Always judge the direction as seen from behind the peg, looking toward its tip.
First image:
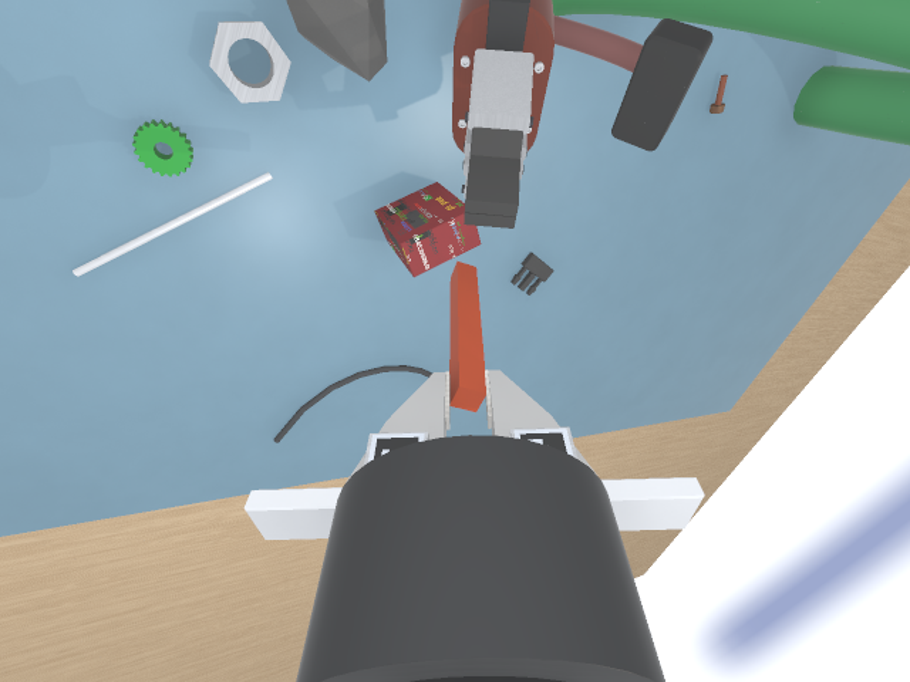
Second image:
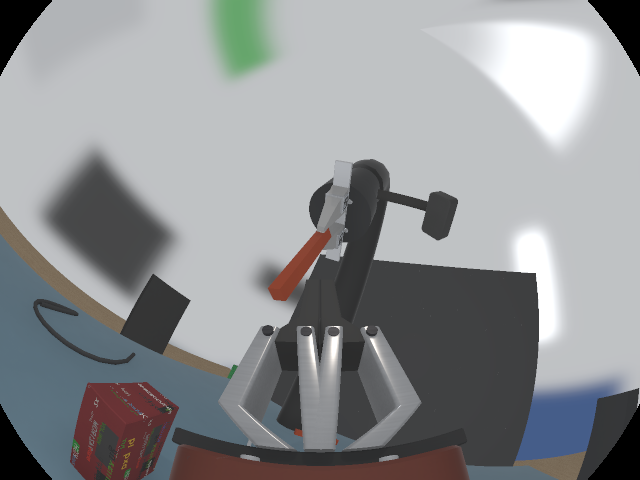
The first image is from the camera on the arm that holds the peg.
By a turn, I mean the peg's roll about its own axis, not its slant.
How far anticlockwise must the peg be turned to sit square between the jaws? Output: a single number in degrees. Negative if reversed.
22
